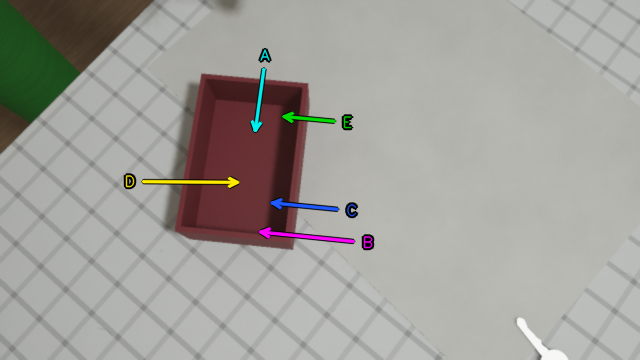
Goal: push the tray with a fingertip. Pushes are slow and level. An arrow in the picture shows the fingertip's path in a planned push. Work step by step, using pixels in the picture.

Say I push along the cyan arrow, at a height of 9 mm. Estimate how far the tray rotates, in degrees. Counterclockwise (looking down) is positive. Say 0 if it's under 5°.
Center of mass: (248, 164)
Path: (263, 69) to (255, 130)
The line of the push goes through the center of mass.
That leaves almost no lever to turn it.
Answer: 0
